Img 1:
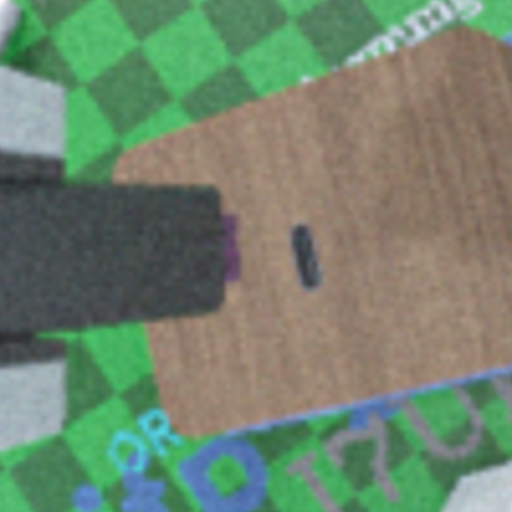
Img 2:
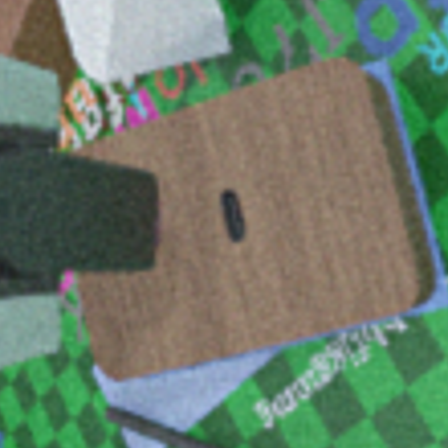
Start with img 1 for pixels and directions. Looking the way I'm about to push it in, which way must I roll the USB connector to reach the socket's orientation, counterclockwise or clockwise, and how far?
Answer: Counterclockwise, 15°.
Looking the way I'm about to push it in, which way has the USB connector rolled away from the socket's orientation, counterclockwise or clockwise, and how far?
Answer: Clockwise, 15°.
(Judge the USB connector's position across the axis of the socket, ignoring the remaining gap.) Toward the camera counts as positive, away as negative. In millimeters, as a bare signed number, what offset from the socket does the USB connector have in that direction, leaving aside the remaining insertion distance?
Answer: 3
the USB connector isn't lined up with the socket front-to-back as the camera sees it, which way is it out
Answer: forward, toward the camera
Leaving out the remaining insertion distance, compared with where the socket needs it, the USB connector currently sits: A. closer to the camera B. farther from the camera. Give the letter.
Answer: A
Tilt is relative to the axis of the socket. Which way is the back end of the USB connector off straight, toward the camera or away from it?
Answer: Away from the camera, by 3°.
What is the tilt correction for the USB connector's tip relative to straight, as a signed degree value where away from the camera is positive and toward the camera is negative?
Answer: +3°
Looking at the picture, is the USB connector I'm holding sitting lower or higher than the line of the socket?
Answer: higher
